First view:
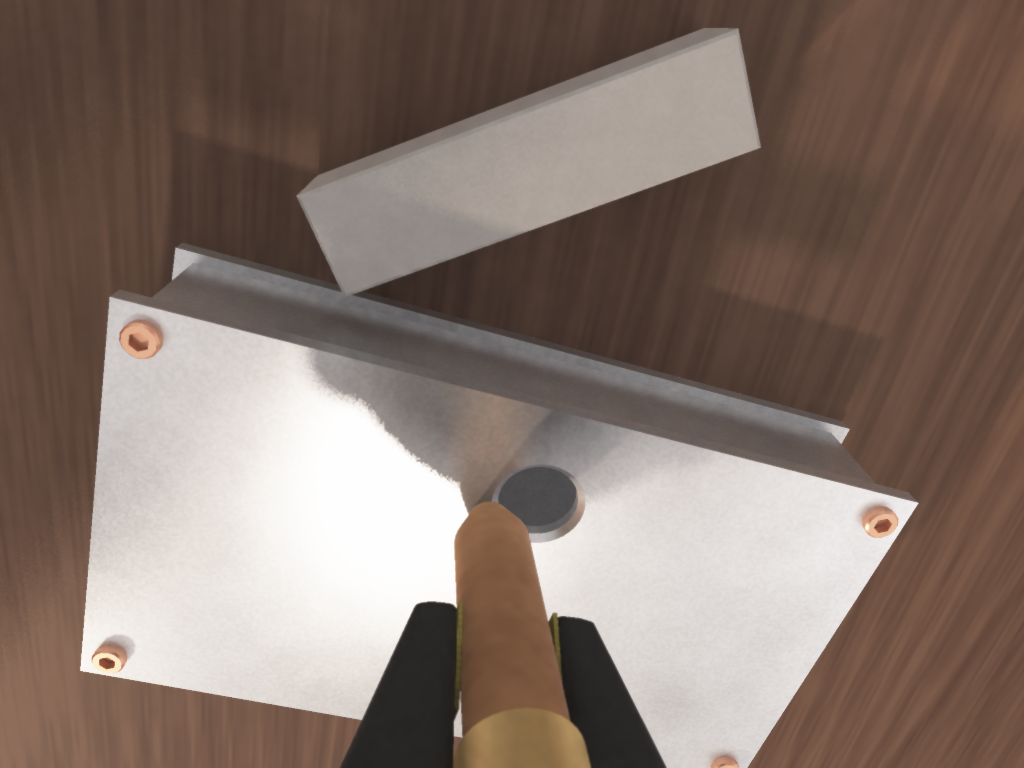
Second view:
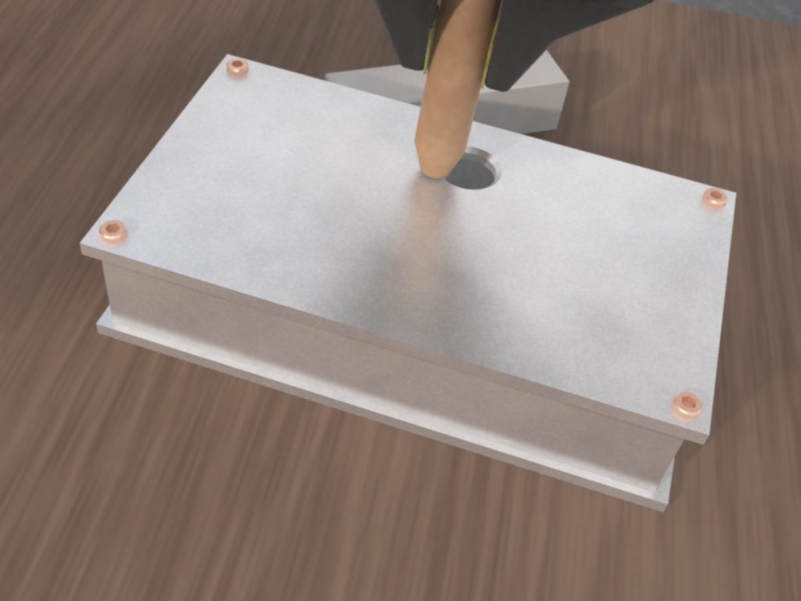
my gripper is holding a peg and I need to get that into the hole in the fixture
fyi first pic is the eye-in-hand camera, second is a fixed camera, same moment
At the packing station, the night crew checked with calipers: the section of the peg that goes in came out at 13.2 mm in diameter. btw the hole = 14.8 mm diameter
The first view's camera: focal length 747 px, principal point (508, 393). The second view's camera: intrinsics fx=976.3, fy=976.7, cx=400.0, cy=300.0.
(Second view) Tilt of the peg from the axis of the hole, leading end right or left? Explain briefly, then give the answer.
Leading end at (434, 169)
30 mm back along its center line: (457, 66)
If it were straight, that would be at (450, 72)
The difference has a component of 5.1 px right
At about 4.25 px/mm, that's 5.1 / 4.25 = 1.2 mm
Its rear end leans asin(1.2 / 30) = 2° that way, so its leading end points left
Final answer: left
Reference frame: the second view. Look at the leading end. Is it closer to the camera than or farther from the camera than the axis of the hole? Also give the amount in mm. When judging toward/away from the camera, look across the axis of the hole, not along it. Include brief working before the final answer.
The second view: leading end at (434, 169), hole at (469, 167)
The first view: leading end at (488, 519), hole at (538, 504)
Let g be the gap along the axis, d the offset away from the second view's camera, and s the offset to the right in the second view
s ≈ -8.7 mm
In the second view it looks -2.2 mm out along the axis: 0.77 g + 0.64 d + 0.01 s = -2.2
In the first view it looks 1.4 mm out along the axis: 0.57 g - 0.79 d + 0.22 s = 1.4
Solving: g = 0.5 mm, d = -3.9 mm
Final answer: closer, 3.9 mm
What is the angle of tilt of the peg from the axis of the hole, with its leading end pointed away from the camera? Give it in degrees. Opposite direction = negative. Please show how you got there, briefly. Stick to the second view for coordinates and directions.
If it were straight, the peg would be seen about 50° from end-on
It's seen about 55° from end-on
Its rear end leans 55 - 50 = 5° farther from the camera, so its leading end points closer to the camera
Final answer: -5
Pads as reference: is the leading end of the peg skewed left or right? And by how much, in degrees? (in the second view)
0°
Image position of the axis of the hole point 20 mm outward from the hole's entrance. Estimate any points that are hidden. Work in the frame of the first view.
(548, 577)
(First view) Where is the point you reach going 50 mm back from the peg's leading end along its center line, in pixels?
(517, 735)
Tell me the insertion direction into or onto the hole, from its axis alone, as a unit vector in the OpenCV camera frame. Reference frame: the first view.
[-0.04, -0.44, 0.90]
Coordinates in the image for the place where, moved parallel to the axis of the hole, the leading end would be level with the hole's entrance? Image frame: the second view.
(434, 171)
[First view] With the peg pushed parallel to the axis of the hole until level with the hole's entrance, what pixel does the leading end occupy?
(488, 517)
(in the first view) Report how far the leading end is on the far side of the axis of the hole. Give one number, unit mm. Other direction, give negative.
+1.9
